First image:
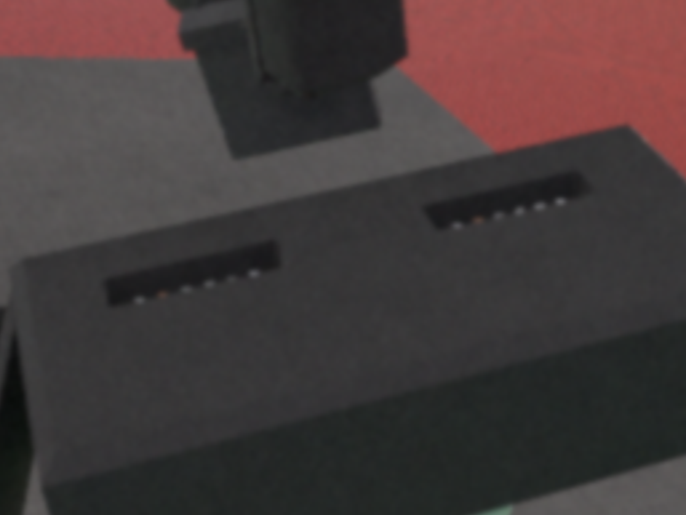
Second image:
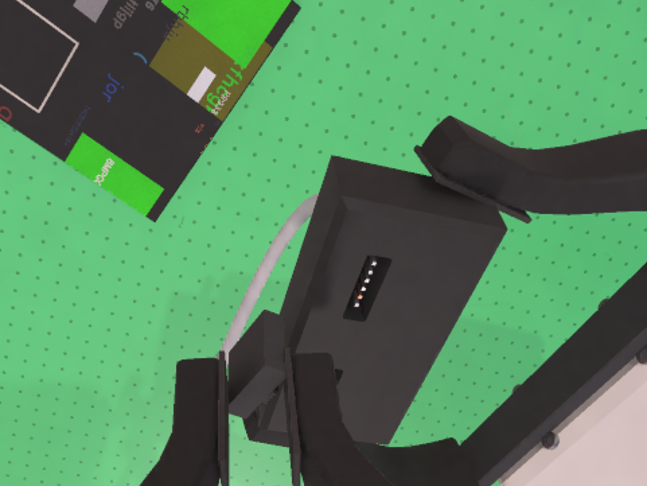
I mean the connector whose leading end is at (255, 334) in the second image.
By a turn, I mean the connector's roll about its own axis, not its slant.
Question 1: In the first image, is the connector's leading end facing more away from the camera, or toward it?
Away
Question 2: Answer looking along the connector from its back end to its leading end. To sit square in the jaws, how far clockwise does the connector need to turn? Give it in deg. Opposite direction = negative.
-30
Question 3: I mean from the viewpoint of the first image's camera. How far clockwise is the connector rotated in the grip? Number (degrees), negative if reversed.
30
